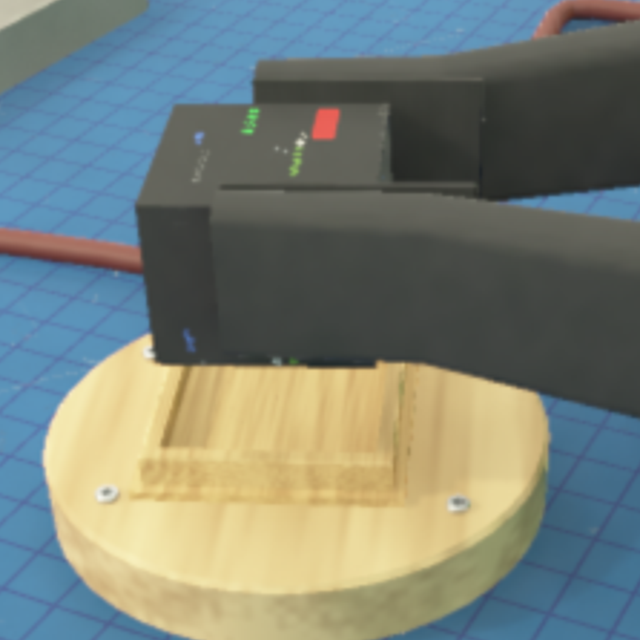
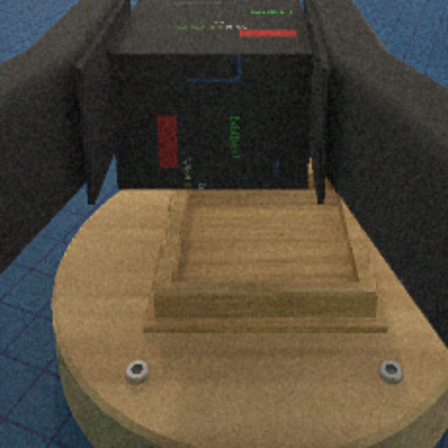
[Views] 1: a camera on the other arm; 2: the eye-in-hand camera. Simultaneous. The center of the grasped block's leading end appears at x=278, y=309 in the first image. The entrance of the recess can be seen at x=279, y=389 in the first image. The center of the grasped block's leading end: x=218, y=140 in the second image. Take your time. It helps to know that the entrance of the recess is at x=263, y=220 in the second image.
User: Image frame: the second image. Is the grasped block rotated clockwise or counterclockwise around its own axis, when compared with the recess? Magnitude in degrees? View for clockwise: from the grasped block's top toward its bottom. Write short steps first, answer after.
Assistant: Across its bottom, its midline runs from x=135, y=140 to x=301, y=140
Matched to the recess, that would run from x=135, y=140 to x=301, y=140
So it's rolled about 0°
Answer: 0 deg
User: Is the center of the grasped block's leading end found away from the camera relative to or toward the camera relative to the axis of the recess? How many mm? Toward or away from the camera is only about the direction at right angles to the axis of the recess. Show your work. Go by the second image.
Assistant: The second image: bottom at x=218, y=140, recess at x=263, y=220
The first image: bottom at x=278, y=309, recess at x=279, y=389
Let g be the gap along the axis, d the offset away from the second image's camera, and s the offset to the right in the second image
s ≈ -9.8 mm
In the second image it looks 15.8 mm out along the axis: 0.79 g + 0.61 d + 0.03 s = 15.8
In the first image it looks 0.7 mm across the axis (right is positive): -0.99 d + 0.13 s = 0.7
Solving: g = 21.9 mm, d = -2.0 mm
Answer: toward, 2.0 mm
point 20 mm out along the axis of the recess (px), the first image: x=272, y=288
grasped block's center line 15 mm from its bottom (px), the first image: x=272, y=225
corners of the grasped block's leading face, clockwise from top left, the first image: x=189, y=255, x=392, y=258, x=376, y=369, x=154, y=365
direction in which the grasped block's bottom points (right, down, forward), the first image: [0.04, 0.75, 0.66]
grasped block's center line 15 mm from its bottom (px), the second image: x=217, y=75
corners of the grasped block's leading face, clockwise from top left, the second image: x=148, y=101, x=295, y=101, x=308, y=190, x=117, y=190
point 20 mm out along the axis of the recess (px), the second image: x=264, y=142
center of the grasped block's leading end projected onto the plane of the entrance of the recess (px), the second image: x=220, y=227
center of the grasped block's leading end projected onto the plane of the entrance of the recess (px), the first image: x=285, y=421
